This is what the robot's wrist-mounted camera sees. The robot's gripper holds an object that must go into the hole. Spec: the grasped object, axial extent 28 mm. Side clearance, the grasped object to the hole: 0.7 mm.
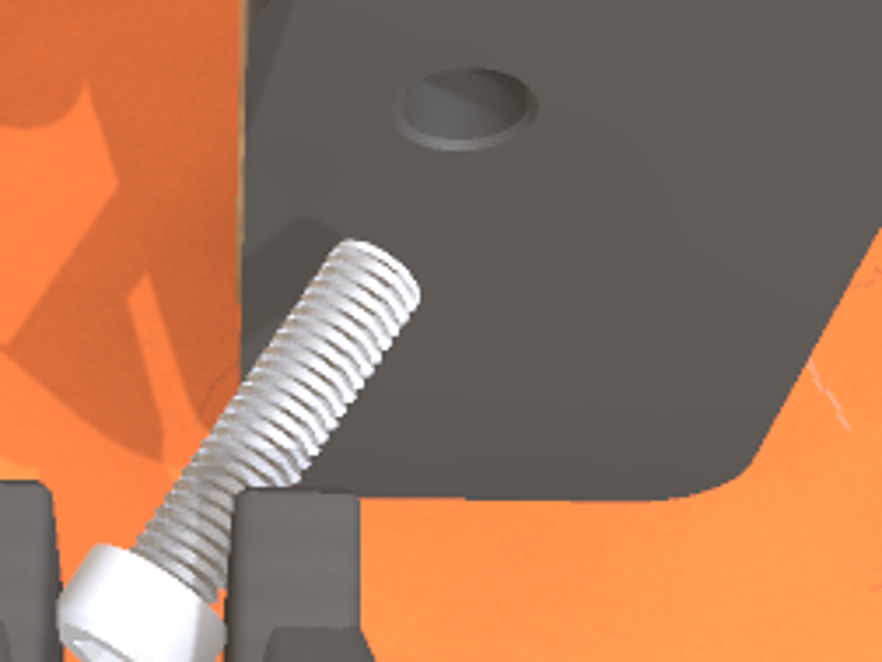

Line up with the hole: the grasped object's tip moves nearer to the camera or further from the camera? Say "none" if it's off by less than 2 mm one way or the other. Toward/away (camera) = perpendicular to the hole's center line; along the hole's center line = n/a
nearer
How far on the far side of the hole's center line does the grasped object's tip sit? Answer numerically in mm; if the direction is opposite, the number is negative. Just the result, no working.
2.7
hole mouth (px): x=464, y=111
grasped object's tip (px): x=378, y=272
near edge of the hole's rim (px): x=466, y=73
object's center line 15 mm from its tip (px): x=238, y=479
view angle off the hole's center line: 58°
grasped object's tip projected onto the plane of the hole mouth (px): x=379, y=140
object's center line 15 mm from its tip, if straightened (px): x=376, y=513
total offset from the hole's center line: 5.6 mm
